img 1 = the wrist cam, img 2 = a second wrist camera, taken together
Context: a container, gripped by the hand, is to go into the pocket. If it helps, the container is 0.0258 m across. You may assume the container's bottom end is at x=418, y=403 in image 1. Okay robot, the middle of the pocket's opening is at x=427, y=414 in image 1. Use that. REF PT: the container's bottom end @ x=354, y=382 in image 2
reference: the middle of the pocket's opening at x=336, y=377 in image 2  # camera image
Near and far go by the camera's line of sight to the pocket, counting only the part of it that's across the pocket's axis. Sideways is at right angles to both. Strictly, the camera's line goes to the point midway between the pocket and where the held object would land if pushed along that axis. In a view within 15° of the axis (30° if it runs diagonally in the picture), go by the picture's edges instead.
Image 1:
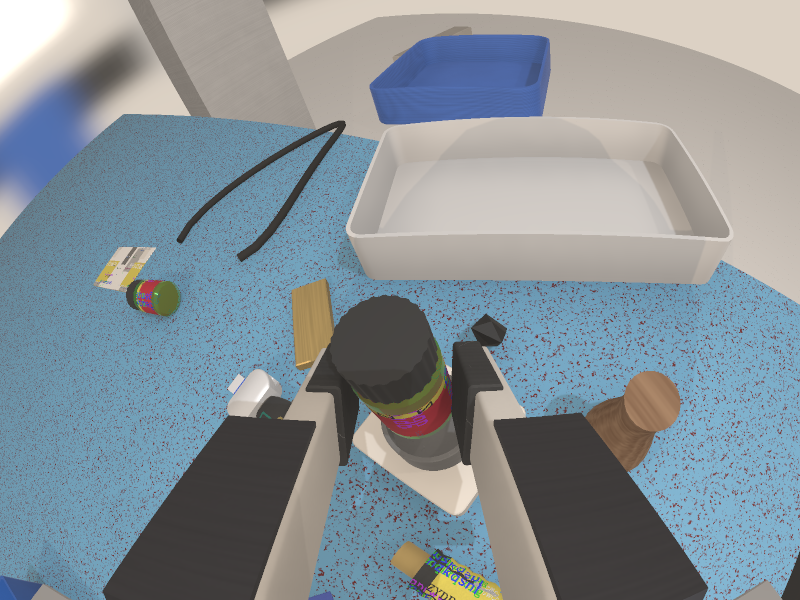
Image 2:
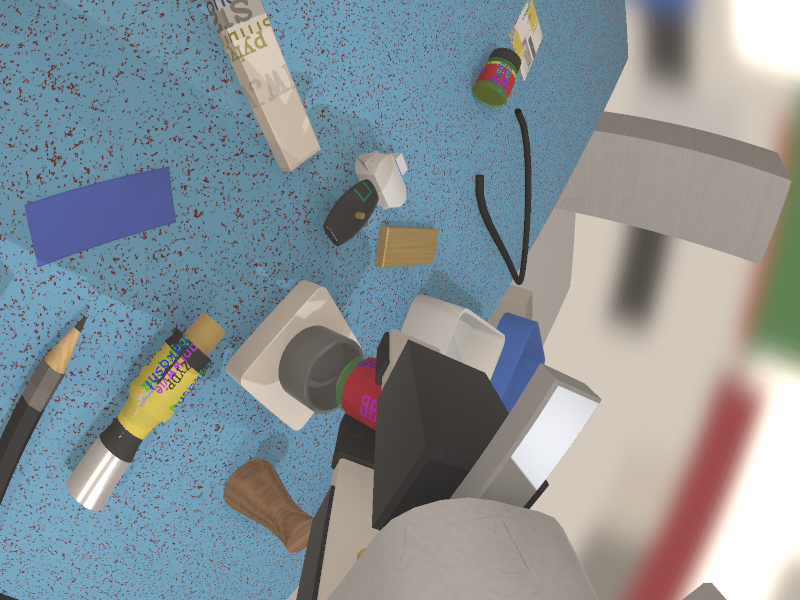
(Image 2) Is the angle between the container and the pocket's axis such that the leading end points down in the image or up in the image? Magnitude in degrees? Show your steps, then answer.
Leading end at x=354, y=382
10 mm back along its center line: x=373, y=391
If it were straight, that would be at x=373, y=392
The difference has a component of 0.4 px up in the image
At about 2.49 px/mm, that's 0.4 / 2.49 = 0.2 mm
Its rear end leans asin(0.2 / 10) = 1° that way, so its leading end points down in the image
So: 1 degree down

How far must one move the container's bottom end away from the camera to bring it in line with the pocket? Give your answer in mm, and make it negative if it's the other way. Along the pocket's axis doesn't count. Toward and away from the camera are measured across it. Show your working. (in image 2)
Image 2: leading end at x=354, y=382, pocket at x=336, y=377
Image 1: leading end at x=418, y=403, pocket at x=427, y=414
Let g be the gap along the axis, d the offset away from image 2's camera, and s the offset downward in image 2
s ≈ -2.1 mm
In image 2 it looks 7.6 mm out along the axis: 0.79 g + 0.61 d = 7.6
In image 1 it looks -1.2 mm across the axis (right is positive): 0.73 d + 0.68 s = -1.2
Solving: g = 9.4 mm, d = 0.3 mm
So: -0.3

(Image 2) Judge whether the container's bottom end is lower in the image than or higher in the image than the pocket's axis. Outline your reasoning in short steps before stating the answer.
Leading end at x=354, y=382, pocket at x=336, y=377
Gap along the axis ≈ 9.3 mm
Pushed straight in, it lands at x=339, y=373
Its miss has a component of 4.9 px up in the image
Scale that way ≈ 2.32 px/mm
Offset = 4.9 / 2.32 = 2.1 mm
So: Higher
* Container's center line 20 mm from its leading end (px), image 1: x=404, y=381
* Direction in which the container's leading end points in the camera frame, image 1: [0.24, 0.56, 0.79]
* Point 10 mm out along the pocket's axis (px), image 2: x=353, y=387
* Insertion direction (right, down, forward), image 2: [-0.79, -0.28, 0.55]
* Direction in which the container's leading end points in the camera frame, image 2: [-0.79, -0.26, 0.56]
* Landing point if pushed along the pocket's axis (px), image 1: x=422, y=412

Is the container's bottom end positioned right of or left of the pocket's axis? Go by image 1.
Left
